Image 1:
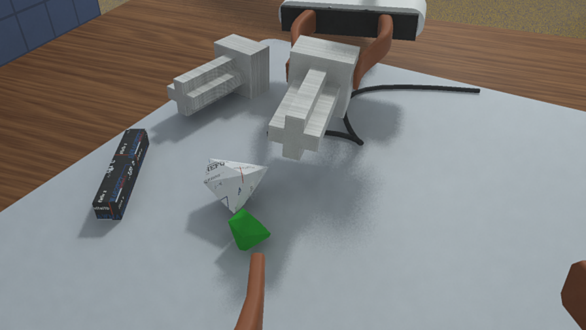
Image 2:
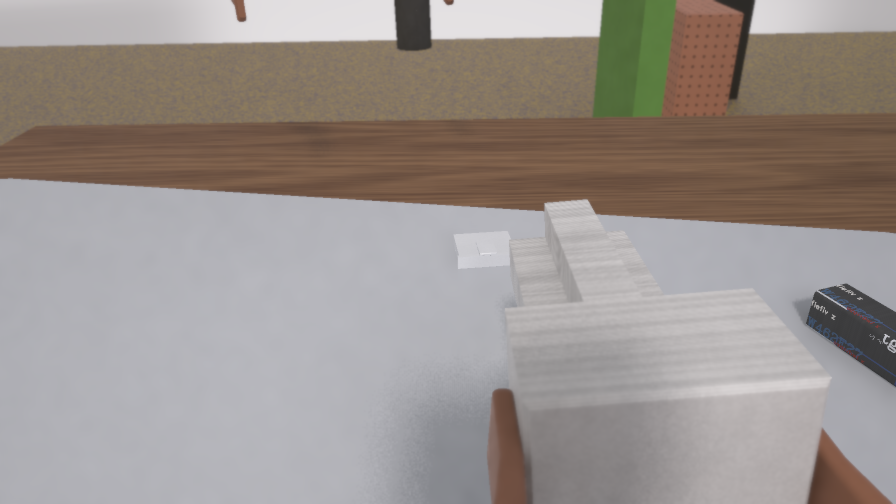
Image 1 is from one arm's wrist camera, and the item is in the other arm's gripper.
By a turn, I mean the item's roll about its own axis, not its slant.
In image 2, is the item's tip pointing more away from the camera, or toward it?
Away

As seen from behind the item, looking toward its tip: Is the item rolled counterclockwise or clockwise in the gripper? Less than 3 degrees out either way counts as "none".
Counterclockwise

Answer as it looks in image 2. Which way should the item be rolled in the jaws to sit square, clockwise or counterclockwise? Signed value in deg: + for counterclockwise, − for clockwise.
-7
